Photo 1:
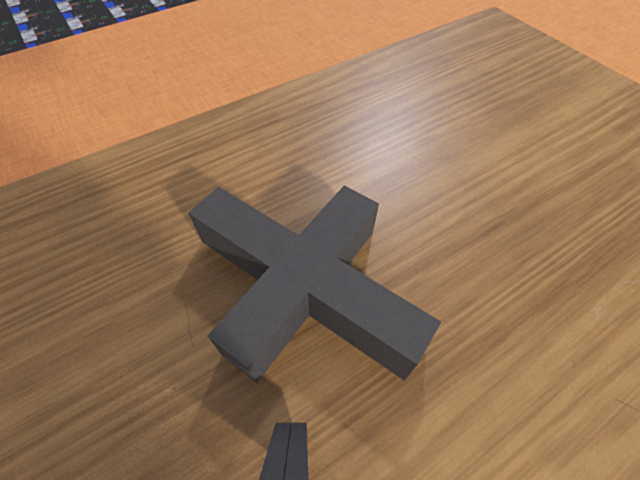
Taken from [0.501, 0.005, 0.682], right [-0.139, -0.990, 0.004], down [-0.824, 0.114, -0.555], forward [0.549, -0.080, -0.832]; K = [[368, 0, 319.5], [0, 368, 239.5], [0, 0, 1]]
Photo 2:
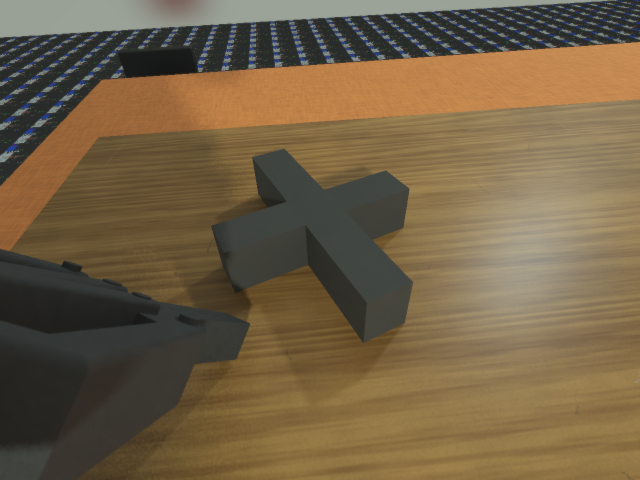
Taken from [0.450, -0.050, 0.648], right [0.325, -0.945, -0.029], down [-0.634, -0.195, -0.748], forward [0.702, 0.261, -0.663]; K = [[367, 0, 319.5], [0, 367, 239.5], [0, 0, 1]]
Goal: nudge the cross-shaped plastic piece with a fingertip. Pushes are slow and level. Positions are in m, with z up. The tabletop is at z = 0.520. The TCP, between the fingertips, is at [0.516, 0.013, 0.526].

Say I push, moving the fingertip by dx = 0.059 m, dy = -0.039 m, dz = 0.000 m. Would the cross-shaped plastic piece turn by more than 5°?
Yes

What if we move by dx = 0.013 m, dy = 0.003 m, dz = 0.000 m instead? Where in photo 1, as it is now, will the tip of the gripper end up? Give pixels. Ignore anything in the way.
[279, 404]
